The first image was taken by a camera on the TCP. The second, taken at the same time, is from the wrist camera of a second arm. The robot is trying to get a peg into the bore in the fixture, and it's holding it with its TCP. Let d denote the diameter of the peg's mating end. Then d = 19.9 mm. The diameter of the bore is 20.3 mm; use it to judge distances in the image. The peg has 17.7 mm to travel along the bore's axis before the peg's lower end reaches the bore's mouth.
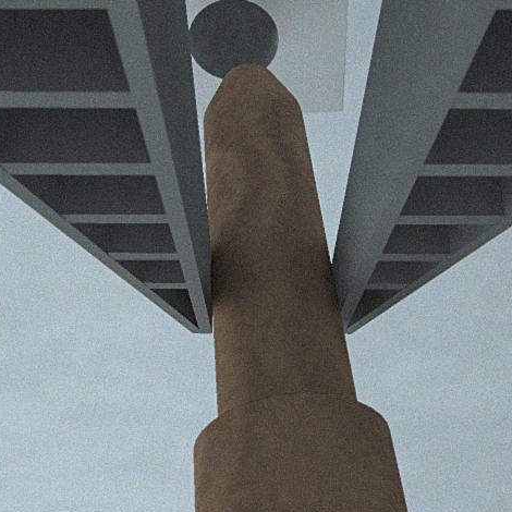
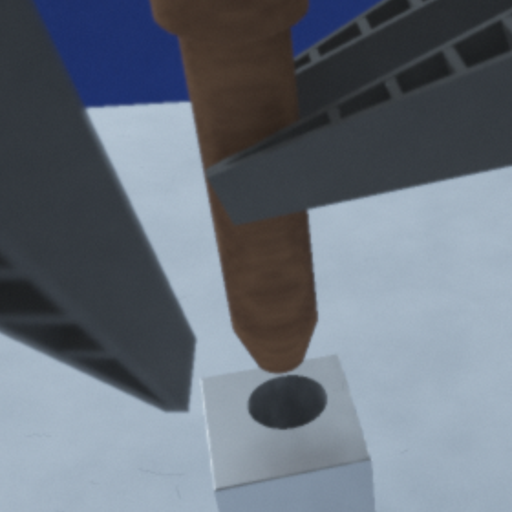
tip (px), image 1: (248, 88)
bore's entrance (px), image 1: (233, 41)
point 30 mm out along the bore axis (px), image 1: (233, 124)
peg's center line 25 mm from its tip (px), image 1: (258, 166)
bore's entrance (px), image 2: (287, 401)
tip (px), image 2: (280, 356)
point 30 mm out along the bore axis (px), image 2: (273, 307)
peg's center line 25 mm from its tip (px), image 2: (268, 274)
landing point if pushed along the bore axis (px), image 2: (288, 410)
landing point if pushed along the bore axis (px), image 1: (248, 41)
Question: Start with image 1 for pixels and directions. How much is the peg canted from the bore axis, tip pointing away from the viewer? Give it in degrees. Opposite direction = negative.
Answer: 0.3
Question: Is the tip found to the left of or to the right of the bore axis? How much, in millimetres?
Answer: 3 mm right
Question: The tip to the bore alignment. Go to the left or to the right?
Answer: left
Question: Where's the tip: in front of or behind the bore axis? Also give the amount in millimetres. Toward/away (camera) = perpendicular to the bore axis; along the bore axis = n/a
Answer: 0 mm
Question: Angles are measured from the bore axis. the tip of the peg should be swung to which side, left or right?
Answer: right
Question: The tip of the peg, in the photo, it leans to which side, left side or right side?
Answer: left
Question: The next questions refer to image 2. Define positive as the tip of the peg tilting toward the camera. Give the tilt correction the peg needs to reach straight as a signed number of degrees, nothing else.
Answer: 3.4
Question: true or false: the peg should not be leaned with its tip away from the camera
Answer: true
